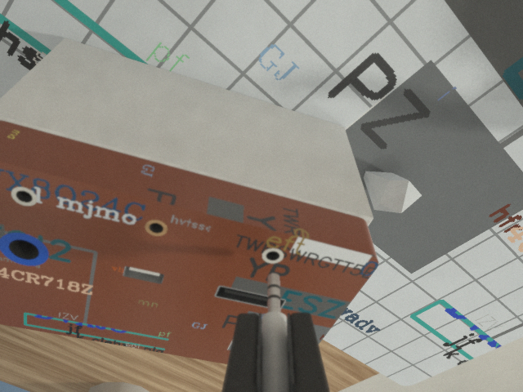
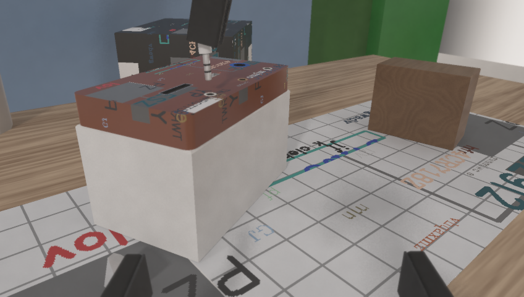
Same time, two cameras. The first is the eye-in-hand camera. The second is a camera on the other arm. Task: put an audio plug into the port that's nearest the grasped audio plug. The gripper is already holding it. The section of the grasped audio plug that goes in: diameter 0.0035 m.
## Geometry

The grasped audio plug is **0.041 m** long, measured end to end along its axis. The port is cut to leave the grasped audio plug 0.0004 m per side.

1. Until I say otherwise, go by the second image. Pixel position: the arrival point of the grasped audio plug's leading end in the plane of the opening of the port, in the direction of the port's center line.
(209, 94)
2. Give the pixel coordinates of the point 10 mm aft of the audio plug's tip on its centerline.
(206, 60)
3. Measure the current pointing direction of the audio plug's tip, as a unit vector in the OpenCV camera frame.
[0.06, 0.92, 0.39]
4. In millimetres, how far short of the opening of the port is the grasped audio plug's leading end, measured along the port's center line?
7.4 mm
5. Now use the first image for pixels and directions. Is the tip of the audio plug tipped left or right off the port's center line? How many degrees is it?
1° right
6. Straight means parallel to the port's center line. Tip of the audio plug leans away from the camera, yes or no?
No
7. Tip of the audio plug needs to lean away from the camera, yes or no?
Yes
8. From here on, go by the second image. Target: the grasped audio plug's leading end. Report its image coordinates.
(208, 80)
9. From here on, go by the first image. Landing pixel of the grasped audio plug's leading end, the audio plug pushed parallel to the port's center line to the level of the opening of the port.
(272, 257)
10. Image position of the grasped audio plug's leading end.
(273, 275)
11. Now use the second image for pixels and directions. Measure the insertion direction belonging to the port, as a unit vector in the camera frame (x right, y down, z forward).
[-0.02, 0.91, 0.41]
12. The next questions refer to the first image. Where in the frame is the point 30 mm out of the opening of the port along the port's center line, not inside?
(276, 342)
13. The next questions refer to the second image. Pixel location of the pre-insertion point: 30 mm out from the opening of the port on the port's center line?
(208, 35)
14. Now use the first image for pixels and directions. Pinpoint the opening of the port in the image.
(272, 255)
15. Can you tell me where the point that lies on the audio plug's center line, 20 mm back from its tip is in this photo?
(274, 338)
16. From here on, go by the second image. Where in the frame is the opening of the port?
(210, 94)
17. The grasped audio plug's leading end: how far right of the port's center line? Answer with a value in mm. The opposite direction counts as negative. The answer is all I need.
-0.5
